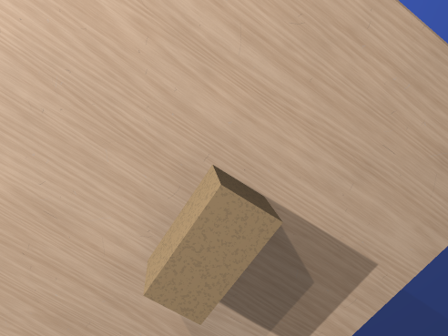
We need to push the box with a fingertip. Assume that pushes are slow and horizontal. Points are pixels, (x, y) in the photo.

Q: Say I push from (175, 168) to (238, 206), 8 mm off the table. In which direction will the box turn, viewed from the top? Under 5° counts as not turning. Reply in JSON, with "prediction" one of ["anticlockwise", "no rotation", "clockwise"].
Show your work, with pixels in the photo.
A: In the photo, it goes mostly right.
The center of mass is at (206, 243). Projected to the push's height, it's at (204, 233).
The push's line passes above the center of mass.
Pushing right, above the center of mass, turns it clockwise.
Answer: {"prediction": "clockwise"}
